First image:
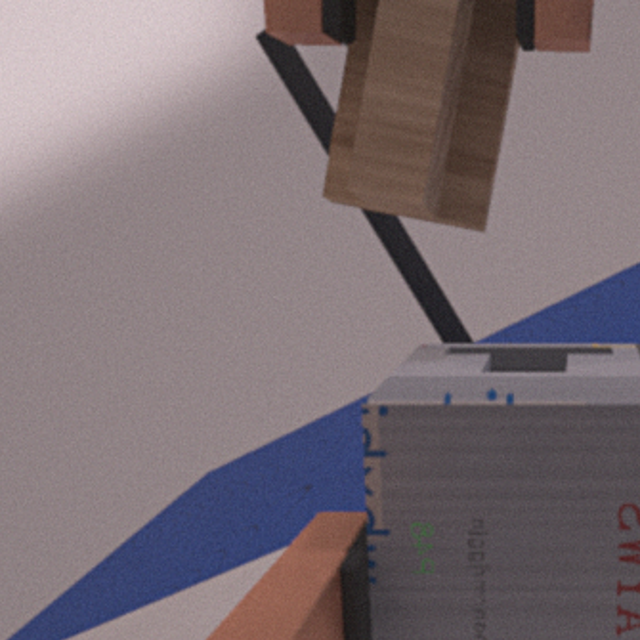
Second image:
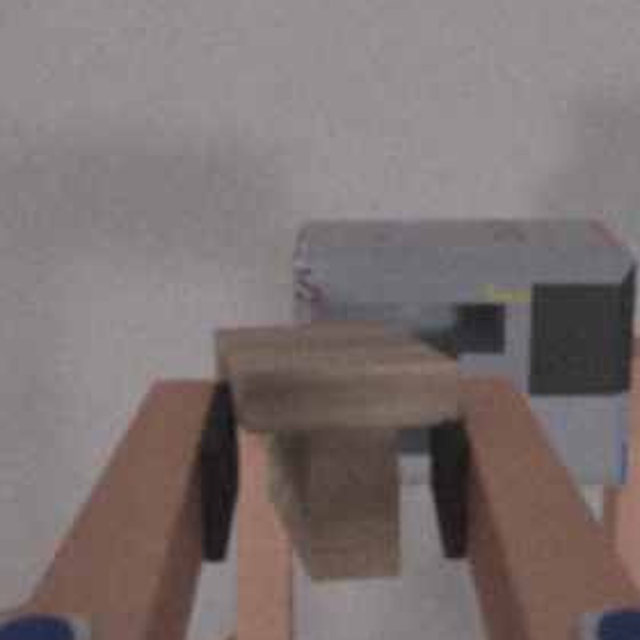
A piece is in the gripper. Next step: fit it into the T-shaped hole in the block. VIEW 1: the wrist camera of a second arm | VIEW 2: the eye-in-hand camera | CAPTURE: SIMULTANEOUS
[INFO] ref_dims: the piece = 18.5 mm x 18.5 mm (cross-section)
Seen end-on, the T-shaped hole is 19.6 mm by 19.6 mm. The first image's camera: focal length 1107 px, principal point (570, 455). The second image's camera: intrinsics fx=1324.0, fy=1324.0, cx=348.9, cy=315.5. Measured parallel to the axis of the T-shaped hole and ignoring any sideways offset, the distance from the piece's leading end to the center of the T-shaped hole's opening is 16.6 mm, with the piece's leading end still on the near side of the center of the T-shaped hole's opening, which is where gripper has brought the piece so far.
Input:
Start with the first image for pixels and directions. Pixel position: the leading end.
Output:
(397, 207)
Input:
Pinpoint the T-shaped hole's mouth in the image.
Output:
(527, 358)
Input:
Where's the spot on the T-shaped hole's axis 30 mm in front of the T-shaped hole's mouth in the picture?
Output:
(524, 77)
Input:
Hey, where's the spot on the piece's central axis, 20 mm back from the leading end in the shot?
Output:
(429, 24)
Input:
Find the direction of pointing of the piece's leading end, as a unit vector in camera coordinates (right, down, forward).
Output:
[-0.19, 0.98, 0.08]
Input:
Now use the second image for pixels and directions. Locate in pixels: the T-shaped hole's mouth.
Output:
(423, 380)
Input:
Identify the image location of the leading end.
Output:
(300, 408)
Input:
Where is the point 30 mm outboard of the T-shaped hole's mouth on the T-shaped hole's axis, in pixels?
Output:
(436, 469)
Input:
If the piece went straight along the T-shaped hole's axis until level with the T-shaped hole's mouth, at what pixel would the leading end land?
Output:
(306, 365)
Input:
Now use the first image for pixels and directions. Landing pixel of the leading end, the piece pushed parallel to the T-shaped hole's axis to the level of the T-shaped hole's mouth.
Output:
(402, 356)
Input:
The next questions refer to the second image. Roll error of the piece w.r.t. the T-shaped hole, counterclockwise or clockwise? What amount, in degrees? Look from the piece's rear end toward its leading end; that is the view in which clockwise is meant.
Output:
0°
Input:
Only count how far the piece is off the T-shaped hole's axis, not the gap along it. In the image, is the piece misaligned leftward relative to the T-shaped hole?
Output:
Yes
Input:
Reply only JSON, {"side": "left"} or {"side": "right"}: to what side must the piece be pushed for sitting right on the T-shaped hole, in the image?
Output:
{"side": "right"}
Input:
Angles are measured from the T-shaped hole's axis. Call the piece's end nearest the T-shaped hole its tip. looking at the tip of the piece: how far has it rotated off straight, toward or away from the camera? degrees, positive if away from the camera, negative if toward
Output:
+9°
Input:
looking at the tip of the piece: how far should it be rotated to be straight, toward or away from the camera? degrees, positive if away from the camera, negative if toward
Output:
-9°
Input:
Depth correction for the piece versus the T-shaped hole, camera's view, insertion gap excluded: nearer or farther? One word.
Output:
farther
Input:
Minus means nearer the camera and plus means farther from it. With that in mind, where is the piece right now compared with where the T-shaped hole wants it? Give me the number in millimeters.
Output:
-2 mm
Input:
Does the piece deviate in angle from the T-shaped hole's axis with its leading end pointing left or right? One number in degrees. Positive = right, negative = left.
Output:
-11
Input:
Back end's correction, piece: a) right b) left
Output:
b
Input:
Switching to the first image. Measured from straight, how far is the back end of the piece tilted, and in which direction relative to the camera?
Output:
7°, away from the camera
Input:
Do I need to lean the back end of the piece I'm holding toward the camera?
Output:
Yes.
